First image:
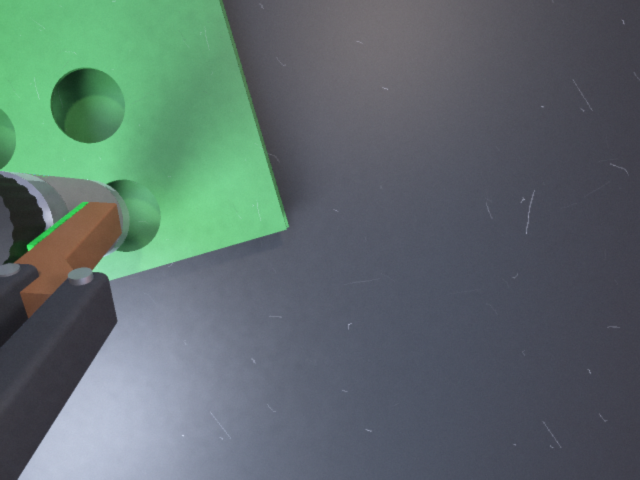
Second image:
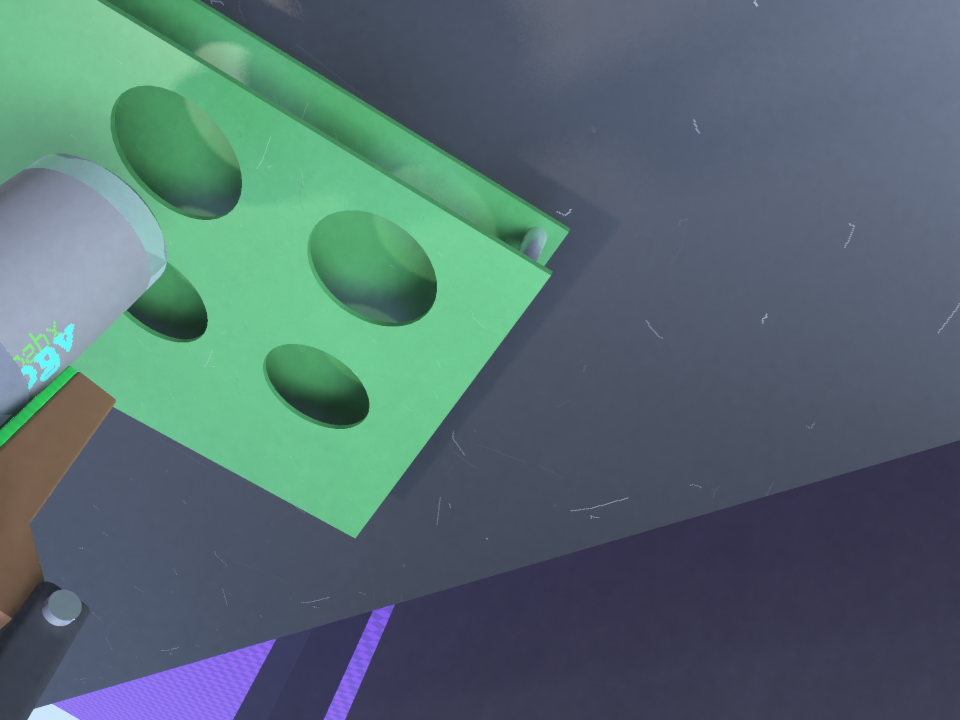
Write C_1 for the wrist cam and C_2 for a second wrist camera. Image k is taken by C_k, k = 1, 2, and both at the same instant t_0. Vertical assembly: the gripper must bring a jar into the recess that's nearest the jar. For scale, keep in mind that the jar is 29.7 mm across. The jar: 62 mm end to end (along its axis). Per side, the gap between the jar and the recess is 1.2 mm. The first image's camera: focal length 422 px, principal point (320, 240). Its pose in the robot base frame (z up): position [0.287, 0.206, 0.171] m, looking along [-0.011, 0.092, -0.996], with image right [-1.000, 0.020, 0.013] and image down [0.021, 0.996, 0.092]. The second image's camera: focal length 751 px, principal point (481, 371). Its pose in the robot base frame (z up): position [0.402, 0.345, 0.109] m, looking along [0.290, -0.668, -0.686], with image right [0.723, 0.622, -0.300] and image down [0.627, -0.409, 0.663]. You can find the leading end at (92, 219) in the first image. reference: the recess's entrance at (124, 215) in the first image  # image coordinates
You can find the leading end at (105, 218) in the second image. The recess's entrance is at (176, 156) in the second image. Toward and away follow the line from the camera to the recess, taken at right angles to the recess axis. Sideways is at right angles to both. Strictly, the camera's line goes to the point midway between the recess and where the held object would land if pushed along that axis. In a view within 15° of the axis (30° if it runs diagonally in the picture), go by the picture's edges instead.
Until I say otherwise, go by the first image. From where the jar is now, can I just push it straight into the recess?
Yes. It's lined up and straight, so push it straight in.
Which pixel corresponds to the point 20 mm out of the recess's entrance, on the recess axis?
(101, 217)
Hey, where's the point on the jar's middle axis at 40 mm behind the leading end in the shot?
(19, 224)
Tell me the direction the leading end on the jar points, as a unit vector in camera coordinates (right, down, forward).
[-0.01, -0.09, 1.00]
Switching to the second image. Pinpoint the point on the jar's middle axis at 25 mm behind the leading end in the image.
(13, 293)
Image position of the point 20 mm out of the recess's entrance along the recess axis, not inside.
(119, 202)
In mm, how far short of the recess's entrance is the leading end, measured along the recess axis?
25.5 mm
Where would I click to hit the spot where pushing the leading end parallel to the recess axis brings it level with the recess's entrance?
(179, 157)
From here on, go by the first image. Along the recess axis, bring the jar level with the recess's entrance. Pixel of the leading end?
(123, 216)
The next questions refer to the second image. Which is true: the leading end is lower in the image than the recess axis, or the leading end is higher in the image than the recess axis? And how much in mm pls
Lower, 0.5 mm
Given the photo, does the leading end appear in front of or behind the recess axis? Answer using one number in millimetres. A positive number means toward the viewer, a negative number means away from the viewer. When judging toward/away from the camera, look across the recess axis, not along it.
+0.5
